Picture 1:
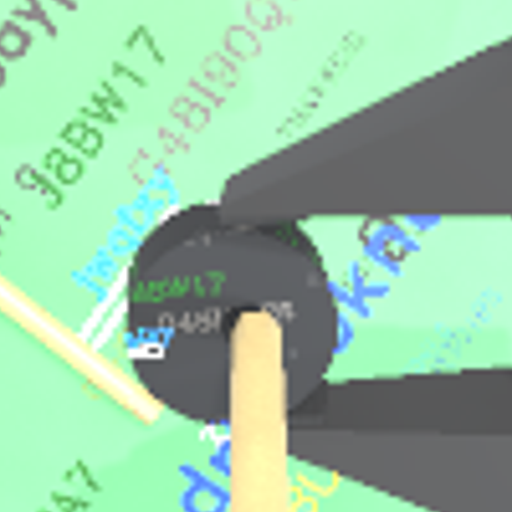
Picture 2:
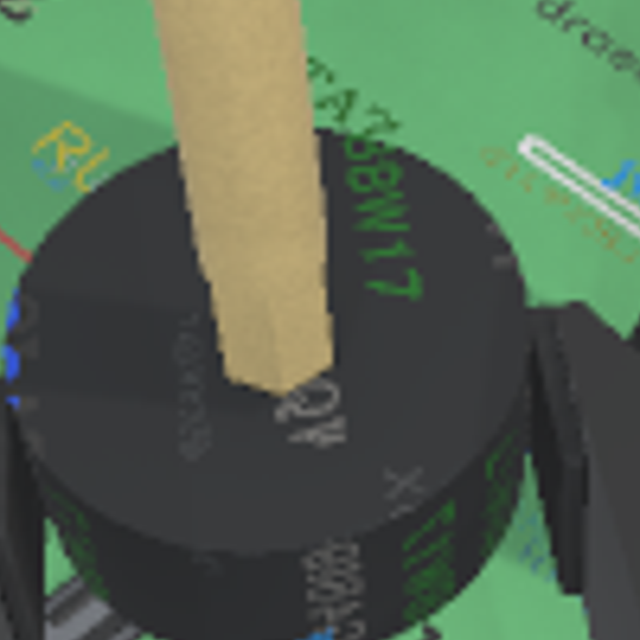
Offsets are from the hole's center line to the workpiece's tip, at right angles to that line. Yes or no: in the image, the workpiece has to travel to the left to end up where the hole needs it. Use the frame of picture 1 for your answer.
Yes

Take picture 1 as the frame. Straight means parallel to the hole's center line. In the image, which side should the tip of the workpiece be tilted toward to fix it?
Left
